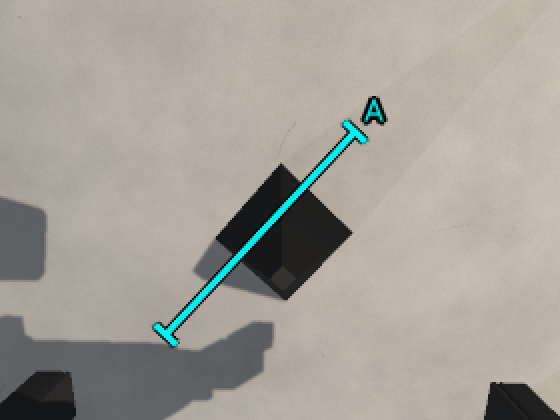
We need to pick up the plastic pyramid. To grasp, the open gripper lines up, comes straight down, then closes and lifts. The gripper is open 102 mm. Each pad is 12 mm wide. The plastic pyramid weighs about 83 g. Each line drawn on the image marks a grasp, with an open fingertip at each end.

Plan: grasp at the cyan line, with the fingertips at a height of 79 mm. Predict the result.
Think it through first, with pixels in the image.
Open fingertips: (165, 334) and (355, 131)
Way in: clear.
Between the pads: nothing. They close 4 mm to the side of it.
Answer: The fingers miss it, and close on air.
